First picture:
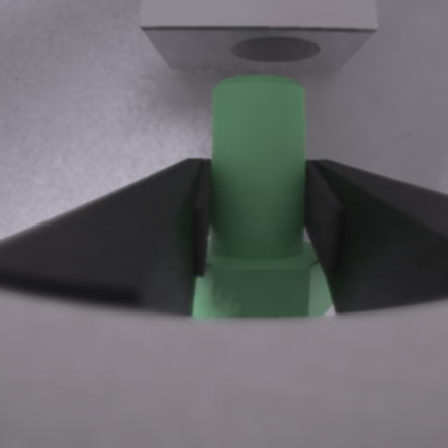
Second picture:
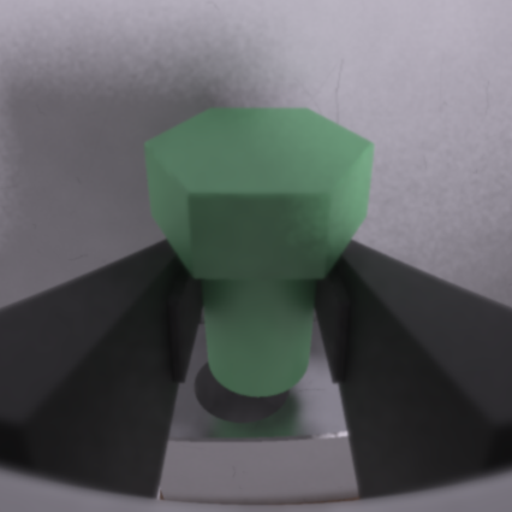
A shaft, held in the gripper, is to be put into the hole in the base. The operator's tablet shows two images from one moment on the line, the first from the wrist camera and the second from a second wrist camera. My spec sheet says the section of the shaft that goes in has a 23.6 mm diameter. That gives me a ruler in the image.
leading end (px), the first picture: [259, 83]
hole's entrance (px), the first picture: [275, 50]
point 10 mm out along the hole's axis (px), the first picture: [275, 88]
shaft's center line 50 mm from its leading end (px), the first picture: [255, 277]
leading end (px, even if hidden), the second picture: [258, 363]
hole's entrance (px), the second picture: [241, 384]
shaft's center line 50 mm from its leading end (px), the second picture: [259, 186]
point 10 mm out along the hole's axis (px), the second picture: [241, 360]
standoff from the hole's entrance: 9 mm
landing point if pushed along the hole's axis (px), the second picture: [258, 383]
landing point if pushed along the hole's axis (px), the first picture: [259, 50]
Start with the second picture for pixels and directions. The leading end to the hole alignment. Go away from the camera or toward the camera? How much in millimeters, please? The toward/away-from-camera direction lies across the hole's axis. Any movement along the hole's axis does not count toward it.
0 mm
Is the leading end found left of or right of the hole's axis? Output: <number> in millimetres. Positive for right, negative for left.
4
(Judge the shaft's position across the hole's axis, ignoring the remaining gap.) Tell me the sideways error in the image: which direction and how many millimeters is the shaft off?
Right, 4 mm
